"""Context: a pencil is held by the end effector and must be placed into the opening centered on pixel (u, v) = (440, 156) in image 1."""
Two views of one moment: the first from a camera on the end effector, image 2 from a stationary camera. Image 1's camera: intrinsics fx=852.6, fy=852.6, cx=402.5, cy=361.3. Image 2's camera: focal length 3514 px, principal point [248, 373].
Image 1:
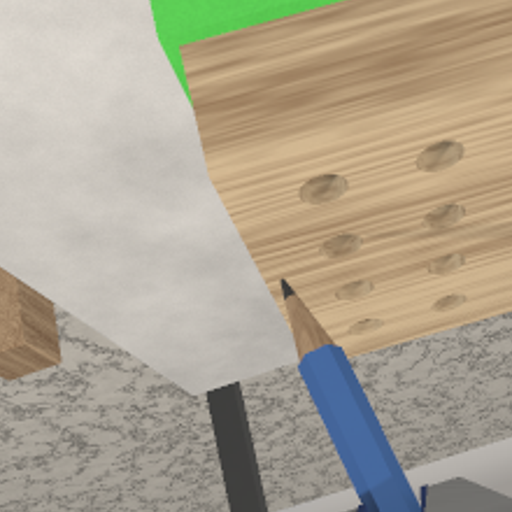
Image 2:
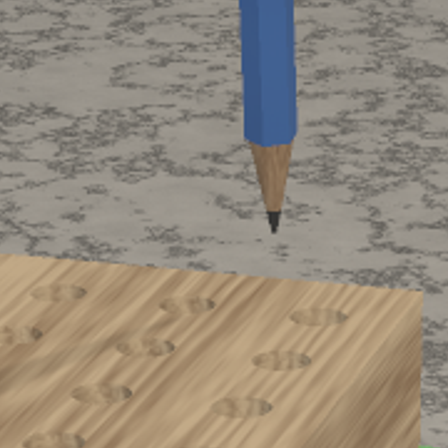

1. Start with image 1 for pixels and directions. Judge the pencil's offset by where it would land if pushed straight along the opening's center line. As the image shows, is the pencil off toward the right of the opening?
No

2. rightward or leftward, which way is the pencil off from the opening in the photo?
leftward

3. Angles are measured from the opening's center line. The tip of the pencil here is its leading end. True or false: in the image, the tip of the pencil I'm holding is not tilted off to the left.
False

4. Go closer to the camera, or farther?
Closer.

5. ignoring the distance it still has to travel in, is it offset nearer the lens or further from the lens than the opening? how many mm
further from the lens, 10 mm
